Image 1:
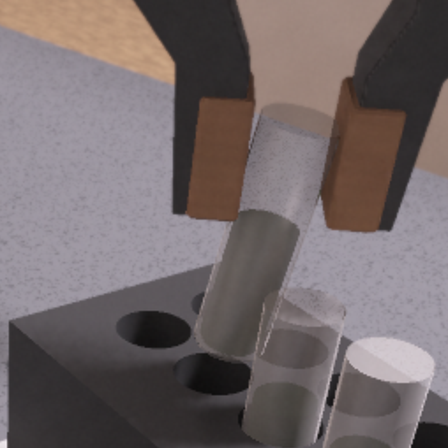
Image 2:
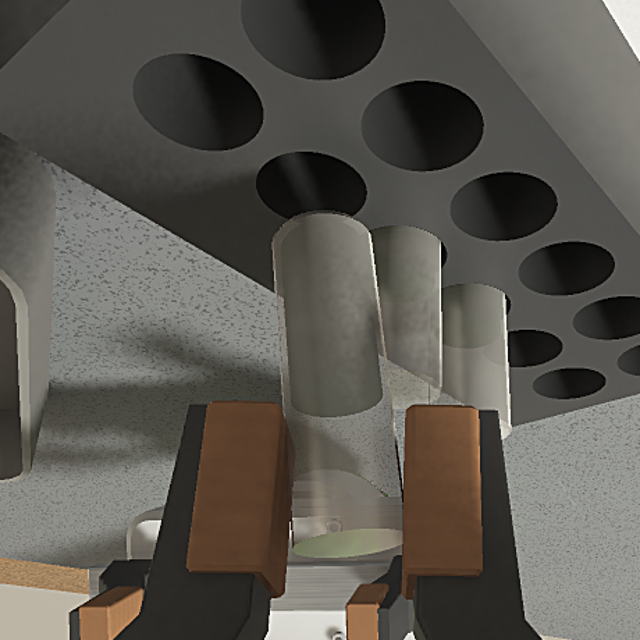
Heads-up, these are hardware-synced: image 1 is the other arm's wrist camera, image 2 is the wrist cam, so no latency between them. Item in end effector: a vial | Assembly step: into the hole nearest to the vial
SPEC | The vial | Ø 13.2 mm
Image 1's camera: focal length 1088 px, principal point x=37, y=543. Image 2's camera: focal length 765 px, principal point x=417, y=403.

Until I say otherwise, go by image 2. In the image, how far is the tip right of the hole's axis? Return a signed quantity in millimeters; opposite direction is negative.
+1.8
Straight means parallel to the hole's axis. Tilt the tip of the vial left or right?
Right
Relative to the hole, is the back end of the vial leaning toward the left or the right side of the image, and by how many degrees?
Toward the right side, 8 degrees
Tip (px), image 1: x=227, y=344
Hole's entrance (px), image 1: x=213, y=373
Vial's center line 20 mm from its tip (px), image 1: x=260, y=245
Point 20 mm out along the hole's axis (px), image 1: x=228, y=275
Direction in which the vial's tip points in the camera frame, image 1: [-0.16, 0.72, 0.67]
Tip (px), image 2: x=321, y=238
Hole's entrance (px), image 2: x=311, y=190
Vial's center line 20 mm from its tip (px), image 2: x=334, y=372
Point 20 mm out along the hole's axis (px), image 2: x=301, y=317
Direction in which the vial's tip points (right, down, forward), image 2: [-0.13, -0.91, 0.38]
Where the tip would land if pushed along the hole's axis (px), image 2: x=324, y=196
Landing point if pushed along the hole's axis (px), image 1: x=222, y=377
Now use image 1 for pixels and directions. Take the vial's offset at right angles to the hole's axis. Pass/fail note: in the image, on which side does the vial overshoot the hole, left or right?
Right
